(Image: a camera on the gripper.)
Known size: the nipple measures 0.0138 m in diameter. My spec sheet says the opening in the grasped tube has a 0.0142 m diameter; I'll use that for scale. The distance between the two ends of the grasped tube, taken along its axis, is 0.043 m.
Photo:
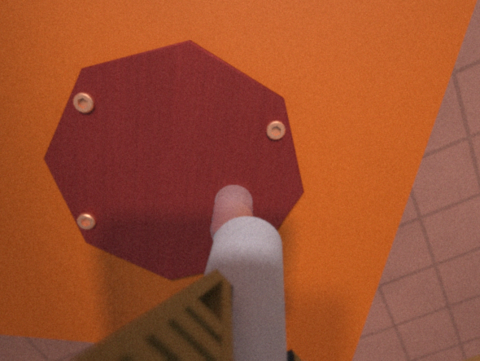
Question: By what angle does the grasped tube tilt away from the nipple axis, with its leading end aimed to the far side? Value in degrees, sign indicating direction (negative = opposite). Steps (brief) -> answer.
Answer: Leading end at (247, 246)
30 mm back along its center line: (237, 337)
If it were straight, that would be at (249, 339)
The difference has a component of 1.5 px to the near side
At about 4.02 px/mm, that's 1.5 / 4.02 = 0.4 mm
Its rear end leans asin(0.4 / 30) = 1° that way, so its leading end points to the far side
Answer: 1
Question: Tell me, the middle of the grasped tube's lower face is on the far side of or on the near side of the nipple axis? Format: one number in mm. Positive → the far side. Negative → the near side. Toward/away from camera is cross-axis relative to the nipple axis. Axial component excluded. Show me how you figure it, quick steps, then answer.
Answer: Leading end at (247, 246), nipple at (231, 240)
Gap along the axis ≈ 10.8 mm
Pushed straight on, it lands at (247, 224)
Its miss has a component of 16.0 px to the near side
Scale that way ≈ 2.89 px/mm
Offset = 16.0 / 2.89 = 5.5 mm
Answer: -5.5
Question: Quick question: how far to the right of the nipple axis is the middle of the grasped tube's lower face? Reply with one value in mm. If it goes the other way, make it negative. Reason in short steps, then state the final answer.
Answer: Leading end at (247, 246), nipple at (231, 240)
Gap along the axis ≈ 10.8 mm
Pushed straight on, it lands at (247, 224)
Its miss has a component of 15.8 px right
Scale that way ≈ 3.36 px/mm
Offset = 15.8 / 3.36 = 4.7 mm
Answer: 4.7
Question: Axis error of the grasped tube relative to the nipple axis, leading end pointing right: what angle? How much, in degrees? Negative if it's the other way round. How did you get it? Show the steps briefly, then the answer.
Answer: Leading end at (247, 246)
30 mm back along its center line: (237, 337)
If it were straight, that would be at (249, 339)
The difference has a component of 12.5 px left
At about 5.35 px/mm, that's 12.5 / 5.35 = 2.3 mm
Its rear end leans asin(2.3 / 30) = 4° that way, so its leading end points right
Answer: 4
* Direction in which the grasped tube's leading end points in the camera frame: [0.04, -0.35, 0.94]
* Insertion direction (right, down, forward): [-0.03, -0.37, 0.93]
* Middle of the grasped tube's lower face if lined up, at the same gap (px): (230, 263)
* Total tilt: 5°
